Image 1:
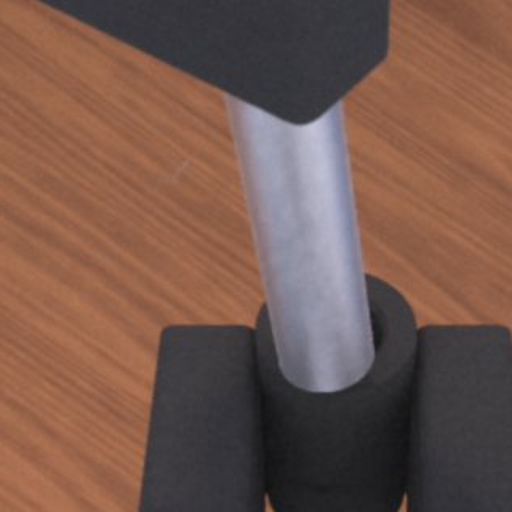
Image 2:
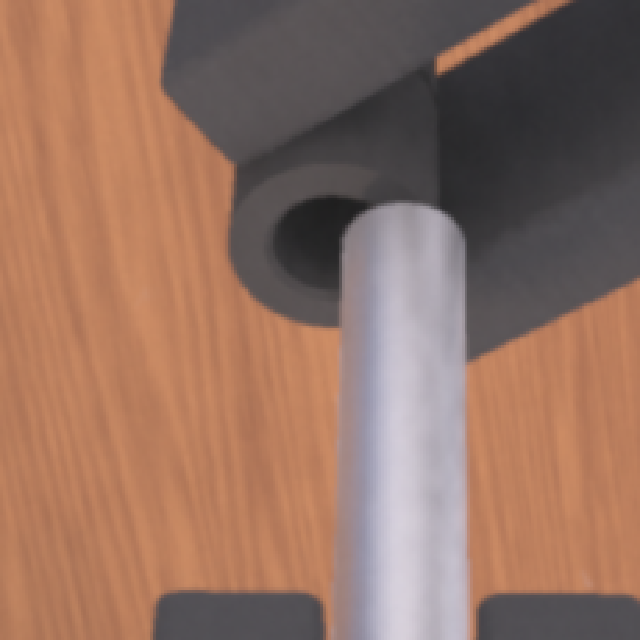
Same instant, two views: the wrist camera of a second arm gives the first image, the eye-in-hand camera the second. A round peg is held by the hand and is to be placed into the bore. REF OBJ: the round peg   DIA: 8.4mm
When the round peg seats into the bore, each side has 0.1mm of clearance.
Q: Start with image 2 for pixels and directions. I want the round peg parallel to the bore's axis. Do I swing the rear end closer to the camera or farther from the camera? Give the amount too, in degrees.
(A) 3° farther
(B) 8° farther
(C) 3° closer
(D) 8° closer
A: D
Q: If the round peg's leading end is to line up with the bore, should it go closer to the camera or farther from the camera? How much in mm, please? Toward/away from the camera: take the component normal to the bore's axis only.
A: farther, 3 mm
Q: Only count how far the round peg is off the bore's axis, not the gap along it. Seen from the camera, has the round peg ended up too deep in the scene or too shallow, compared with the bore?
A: Too shallow
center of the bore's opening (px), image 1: (335, 328)
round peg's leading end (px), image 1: (326, 356)
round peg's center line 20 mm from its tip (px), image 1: (297, 179)
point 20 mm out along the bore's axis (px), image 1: (335, 169)
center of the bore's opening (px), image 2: (333, 248)
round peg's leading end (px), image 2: (403, 246)
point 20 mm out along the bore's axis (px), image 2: (325, 444)
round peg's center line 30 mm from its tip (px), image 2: (400, 603)
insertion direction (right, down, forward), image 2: [-0.01, -0.73, 0.68]
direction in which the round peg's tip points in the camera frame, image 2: [0.00, -0.82, 0.58]
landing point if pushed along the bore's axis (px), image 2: (404, 220)
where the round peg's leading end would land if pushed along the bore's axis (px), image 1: (326, 376)
